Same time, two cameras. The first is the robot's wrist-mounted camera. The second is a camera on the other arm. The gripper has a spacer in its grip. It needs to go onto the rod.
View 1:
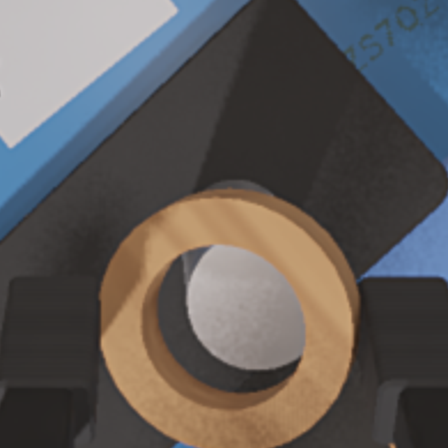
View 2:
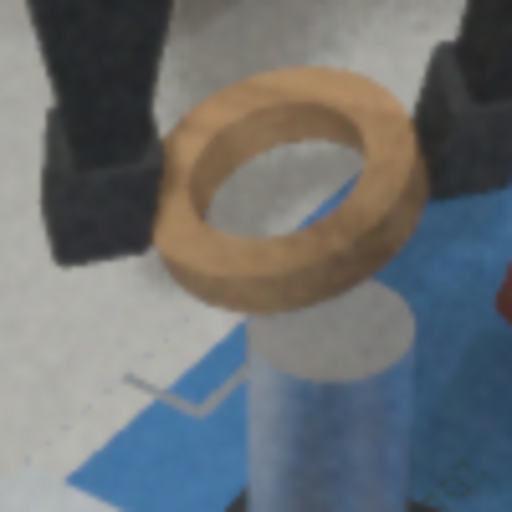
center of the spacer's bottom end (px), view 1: (235, 314)
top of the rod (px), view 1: (259, 300)
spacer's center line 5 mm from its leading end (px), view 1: (224, 325)
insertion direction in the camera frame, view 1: [0.00, -0.22, 0.98]
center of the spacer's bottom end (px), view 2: (292, 207)
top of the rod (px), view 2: (330, 325)
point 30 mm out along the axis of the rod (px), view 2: (333, 112)
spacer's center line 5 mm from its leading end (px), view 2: (280, 177)
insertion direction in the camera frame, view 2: [-0.04, 0.78, 0.63]
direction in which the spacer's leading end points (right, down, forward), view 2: [0.23, 0.65, 0.73]
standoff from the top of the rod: 17 mm
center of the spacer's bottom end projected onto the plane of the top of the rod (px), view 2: (292, 323)
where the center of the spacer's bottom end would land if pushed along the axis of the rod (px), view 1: (228, 288)
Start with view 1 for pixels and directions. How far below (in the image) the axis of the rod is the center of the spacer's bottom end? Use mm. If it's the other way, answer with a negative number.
-2
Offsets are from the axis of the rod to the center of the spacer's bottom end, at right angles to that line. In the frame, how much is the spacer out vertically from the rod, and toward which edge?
2 mm, toward the top edge
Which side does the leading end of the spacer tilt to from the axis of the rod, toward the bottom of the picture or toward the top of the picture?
up
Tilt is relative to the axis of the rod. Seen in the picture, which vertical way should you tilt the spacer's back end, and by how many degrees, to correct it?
Up, 3°
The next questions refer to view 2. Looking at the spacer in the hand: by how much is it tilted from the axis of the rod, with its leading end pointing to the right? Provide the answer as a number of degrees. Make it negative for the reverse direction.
16
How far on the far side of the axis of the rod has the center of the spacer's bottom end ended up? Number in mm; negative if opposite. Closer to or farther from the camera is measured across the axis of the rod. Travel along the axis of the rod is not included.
0
